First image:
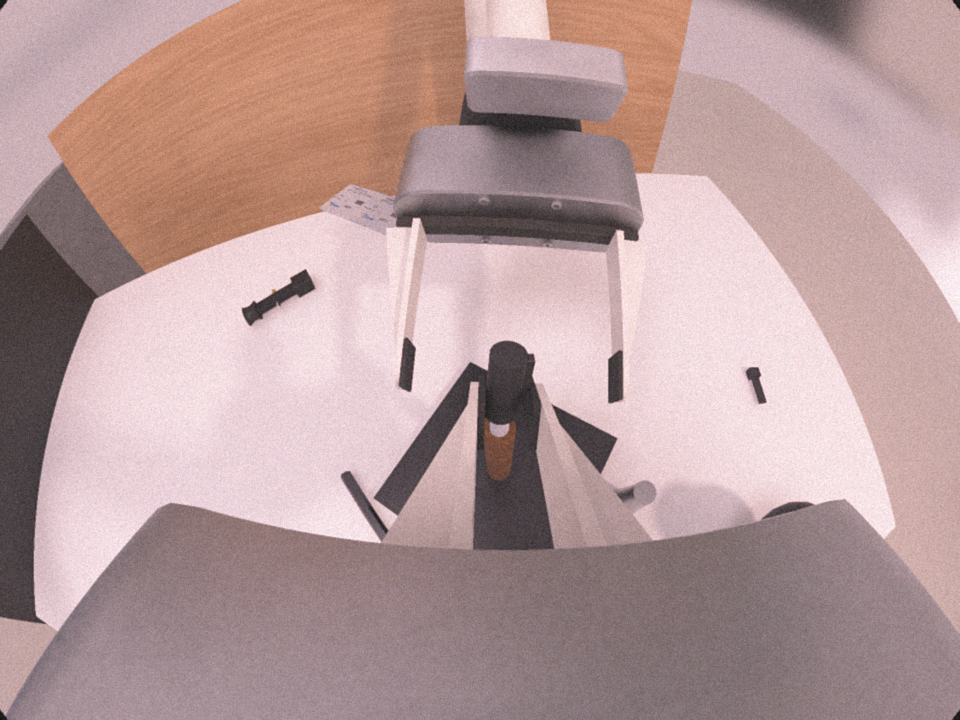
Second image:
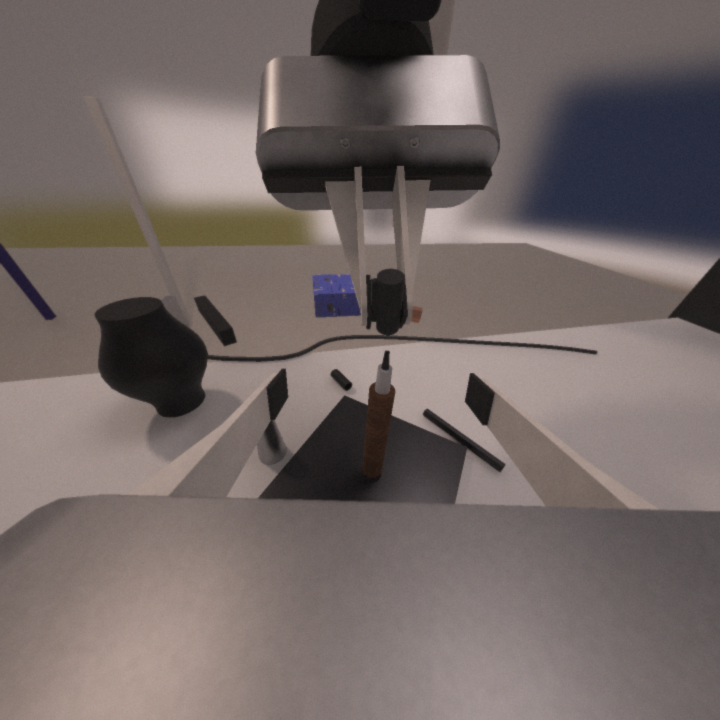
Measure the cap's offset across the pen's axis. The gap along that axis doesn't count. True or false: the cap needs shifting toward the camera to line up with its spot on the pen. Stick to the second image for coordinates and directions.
True
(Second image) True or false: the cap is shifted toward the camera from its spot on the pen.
False
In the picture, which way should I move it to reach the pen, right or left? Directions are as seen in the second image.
right
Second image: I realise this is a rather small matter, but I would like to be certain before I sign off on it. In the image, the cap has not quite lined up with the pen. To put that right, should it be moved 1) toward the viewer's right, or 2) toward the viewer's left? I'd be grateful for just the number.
1
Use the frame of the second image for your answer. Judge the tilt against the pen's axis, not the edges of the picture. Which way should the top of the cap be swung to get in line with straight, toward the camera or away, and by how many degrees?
Away from the camera, 15°
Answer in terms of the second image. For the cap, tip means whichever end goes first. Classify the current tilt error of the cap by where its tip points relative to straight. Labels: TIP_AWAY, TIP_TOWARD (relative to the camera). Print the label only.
TIP_AWAY
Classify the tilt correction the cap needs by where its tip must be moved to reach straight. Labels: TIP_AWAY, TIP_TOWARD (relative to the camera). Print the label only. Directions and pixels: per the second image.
TIP_TOWARD
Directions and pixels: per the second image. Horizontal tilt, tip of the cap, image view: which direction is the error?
Right
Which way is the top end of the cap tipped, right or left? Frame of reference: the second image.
It's tipped left.
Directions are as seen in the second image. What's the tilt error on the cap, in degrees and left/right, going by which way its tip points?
2° right
